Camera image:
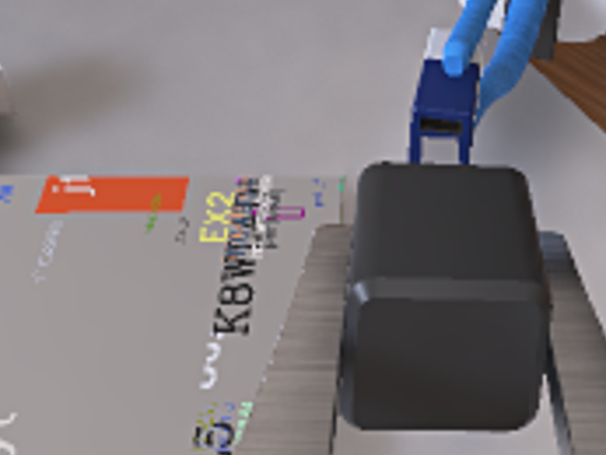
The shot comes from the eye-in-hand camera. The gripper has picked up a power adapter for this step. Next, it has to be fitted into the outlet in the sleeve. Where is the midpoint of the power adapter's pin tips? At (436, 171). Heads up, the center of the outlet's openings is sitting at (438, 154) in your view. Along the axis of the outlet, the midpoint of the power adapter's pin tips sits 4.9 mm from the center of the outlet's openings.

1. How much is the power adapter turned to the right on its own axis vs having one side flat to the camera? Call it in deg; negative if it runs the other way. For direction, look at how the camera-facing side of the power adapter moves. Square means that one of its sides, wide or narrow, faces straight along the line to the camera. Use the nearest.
7
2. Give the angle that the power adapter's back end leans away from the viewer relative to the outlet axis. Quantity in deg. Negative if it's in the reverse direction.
-7
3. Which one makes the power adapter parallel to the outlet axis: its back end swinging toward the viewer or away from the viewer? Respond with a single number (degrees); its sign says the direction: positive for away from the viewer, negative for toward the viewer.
7
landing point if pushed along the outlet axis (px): (440, 155)
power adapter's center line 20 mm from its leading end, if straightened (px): (422, 248)
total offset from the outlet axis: 0.3 mm
